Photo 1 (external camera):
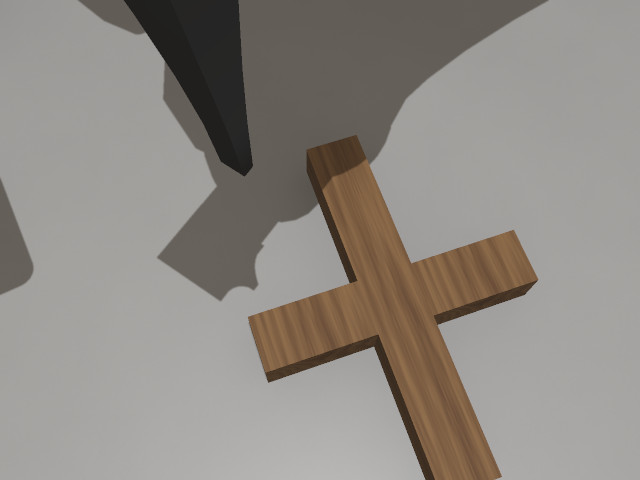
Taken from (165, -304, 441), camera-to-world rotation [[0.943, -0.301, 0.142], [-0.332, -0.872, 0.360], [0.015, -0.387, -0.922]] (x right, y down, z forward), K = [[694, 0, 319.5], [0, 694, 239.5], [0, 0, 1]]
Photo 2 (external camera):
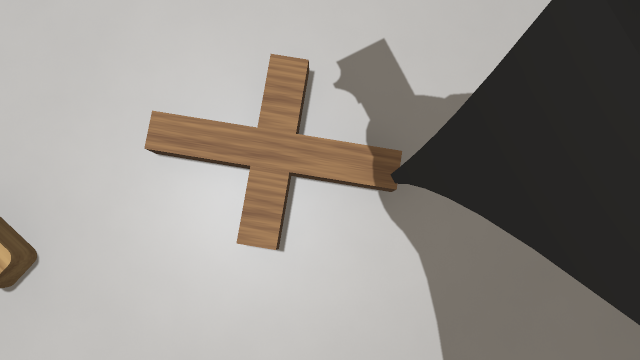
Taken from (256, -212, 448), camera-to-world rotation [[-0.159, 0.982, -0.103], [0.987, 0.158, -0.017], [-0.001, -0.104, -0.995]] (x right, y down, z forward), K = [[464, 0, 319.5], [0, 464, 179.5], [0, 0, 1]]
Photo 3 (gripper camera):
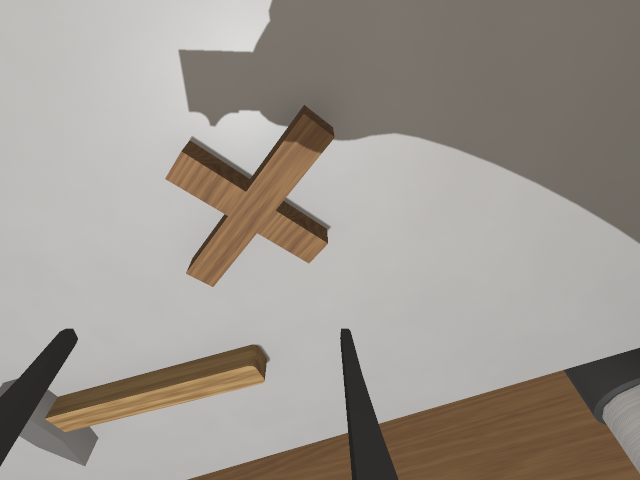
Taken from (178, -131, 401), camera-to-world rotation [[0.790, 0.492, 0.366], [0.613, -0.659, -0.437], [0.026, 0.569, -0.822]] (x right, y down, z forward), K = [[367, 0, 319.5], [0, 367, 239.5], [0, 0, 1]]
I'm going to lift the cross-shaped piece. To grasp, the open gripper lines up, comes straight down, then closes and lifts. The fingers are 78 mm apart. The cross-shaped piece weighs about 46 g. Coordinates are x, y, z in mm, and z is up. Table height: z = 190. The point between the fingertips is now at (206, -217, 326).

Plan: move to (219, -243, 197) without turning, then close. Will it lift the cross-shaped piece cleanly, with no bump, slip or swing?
Yes
